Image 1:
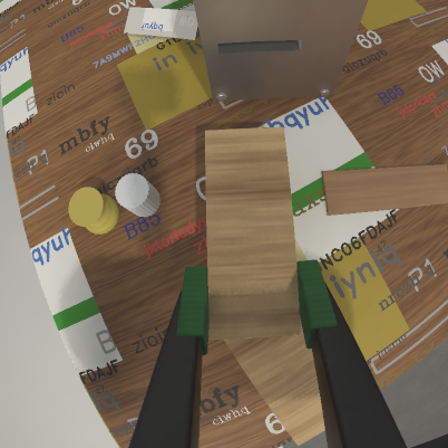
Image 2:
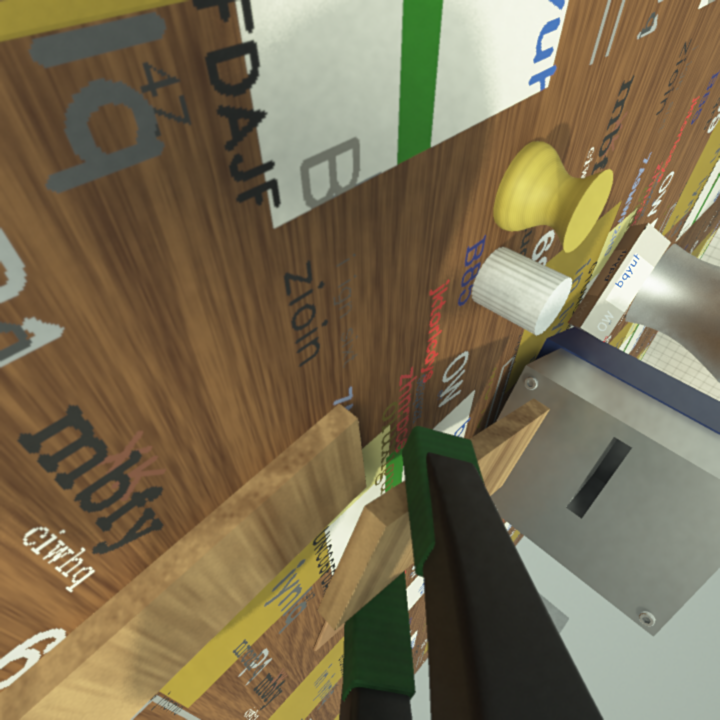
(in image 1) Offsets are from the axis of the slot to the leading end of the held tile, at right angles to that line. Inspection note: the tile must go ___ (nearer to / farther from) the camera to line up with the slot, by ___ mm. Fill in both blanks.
Nearer to, 26.8 mm
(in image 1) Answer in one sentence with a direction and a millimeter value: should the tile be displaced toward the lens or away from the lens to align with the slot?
It should be displaced 26.8 mm toward the lens.
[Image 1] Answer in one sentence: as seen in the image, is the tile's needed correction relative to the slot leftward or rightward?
Its needed correction is rightward.
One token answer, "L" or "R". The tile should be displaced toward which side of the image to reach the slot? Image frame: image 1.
R
